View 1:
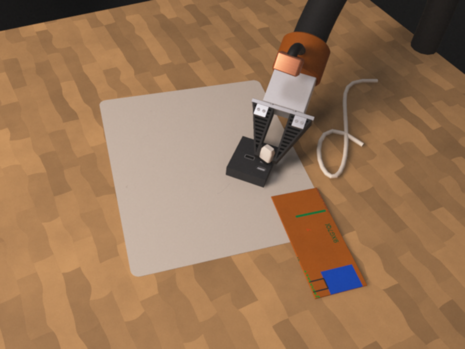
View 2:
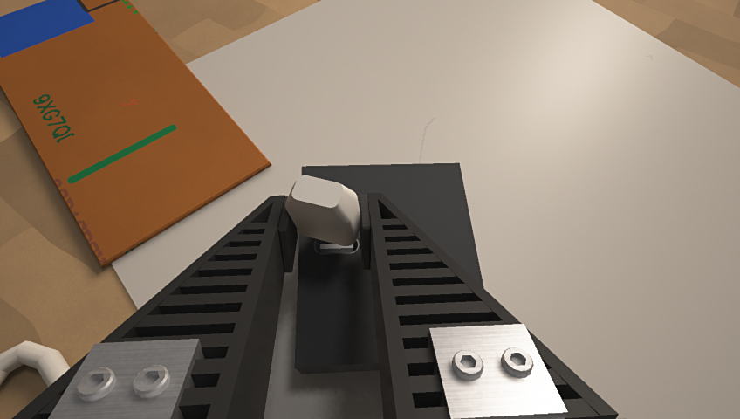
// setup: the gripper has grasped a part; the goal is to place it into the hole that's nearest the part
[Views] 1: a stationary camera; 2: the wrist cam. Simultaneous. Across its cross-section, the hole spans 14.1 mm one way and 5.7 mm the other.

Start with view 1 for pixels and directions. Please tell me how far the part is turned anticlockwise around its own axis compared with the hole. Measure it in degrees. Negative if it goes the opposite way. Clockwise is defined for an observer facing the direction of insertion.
-19
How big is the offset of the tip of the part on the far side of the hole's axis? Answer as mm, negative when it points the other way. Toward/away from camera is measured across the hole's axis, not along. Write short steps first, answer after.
View 1: tip at x=264, y=162, hole at x=264, y=161
View 2: tip at x=333, y=236, hole at x=336, y=245
Let g be the gap along the axis, d the offset away from view 1's camera, and s the offset to the right in view 1
s ≈ 0.3 mm
In view 1 it looks -0.3 mm out along the axis: 0.67 g + 0.74 d = -0.3
In view 2 it looks 3.0 mm out along the axis: 0.4 g - 0.91 d - 0.1 s = 3.0
Solving: g = 2.2 mm, d = -2.4 mm
Final answer: -2.4
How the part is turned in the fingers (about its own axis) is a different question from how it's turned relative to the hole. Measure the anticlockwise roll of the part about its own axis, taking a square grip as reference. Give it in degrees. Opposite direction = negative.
-19
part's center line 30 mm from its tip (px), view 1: x=269, y=148
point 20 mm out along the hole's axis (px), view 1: x=265, y=152
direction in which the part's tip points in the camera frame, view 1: [-0.18, 0.64, 0.75]
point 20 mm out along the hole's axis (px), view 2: x=334, y=216
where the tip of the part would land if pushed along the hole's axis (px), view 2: x=334, y=238
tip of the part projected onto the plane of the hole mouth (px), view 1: x=263, y=163
